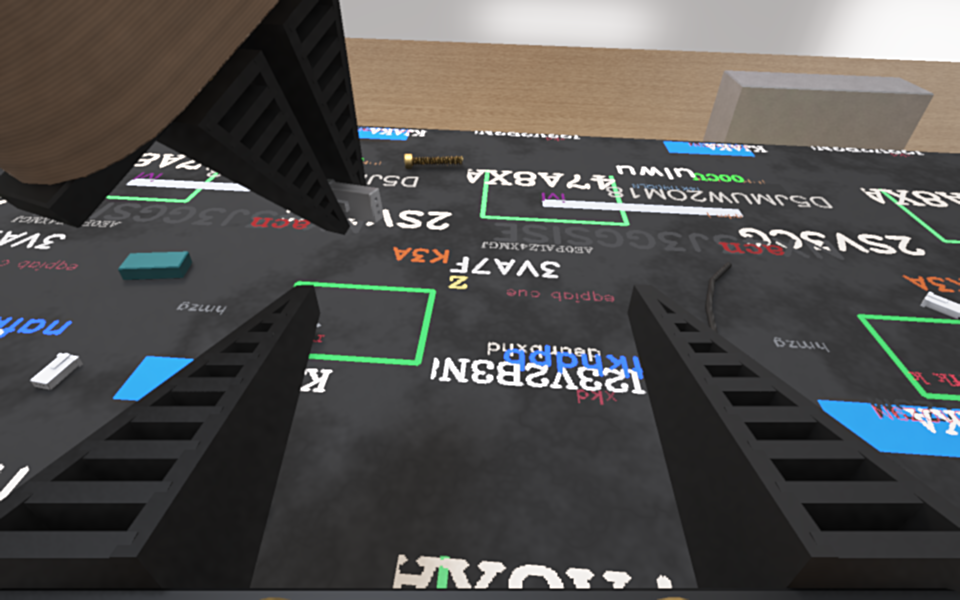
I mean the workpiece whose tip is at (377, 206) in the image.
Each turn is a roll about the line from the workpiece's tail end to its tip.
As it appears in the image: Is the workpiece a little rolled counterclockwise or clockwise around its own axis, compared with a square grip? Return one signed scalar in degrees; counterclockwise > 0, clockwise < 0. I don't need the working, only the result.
-25.9
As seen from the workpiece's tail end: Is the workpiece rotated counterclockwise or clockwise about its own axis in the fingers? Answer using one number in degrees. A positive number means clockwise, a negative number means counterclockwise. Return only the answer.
-25.9
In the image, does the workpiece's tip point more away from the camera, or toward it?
toward
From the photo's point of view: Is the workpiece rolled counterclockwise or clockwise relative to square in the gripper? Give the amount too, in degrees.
25.9° clockwise
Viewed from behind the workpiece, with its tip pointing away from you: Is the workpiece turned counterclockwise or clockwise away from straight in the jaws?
counterclockwise
